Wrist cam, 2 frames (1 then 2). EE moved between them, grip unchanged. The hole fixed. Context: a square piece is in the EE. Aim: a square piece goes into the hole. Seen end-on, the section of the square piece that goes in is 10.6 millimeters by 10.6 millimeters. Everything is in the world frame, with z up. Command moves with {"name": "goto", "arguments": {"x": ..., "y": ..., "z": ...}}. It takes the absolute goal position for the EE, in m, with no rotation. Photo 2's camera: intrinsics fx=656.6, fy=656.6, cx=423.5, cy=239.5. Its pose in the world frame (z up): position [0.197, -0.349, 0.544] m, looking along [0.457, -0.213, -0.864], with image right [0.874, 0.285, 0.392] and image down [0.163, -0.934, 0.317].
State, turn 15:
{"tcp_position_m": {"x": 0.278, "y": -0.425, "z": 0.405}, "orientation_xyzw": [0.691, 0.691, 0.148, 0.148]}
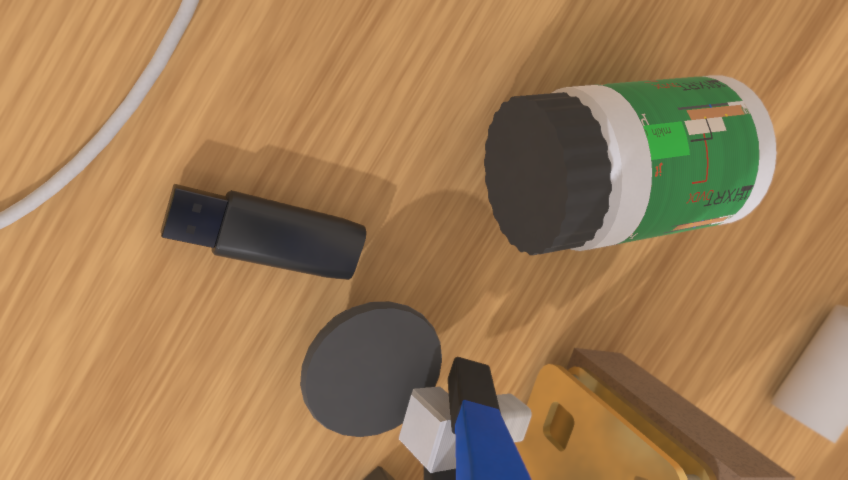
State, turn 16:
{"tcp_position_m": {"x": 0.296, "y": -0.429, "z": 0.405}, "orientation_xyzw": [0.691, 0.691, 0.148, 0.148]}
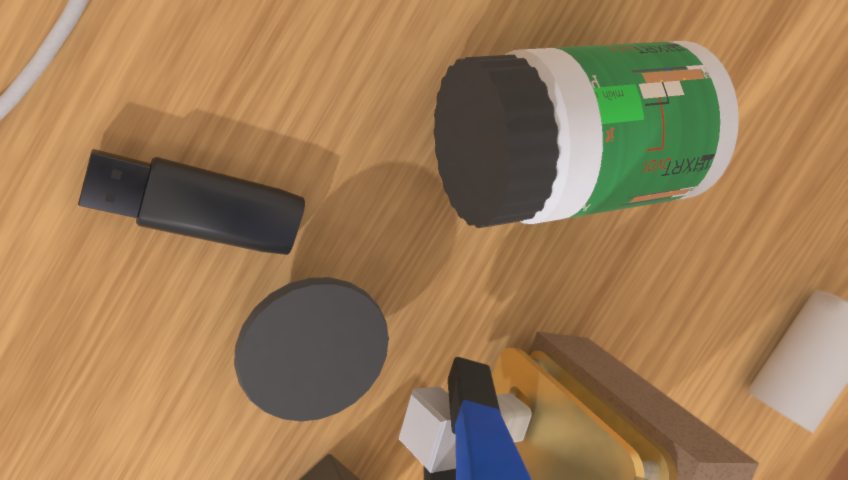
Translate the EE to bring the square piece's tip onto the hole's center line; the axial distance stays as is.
{"name": "goto", "arguments": {"x": 0.296, "y": -0.429, "z": 0.402}}
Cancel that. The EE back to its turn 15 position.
{"name": "goto", "arguments": {"x": 0.278, "y": -0.425, "z": 0.405}}
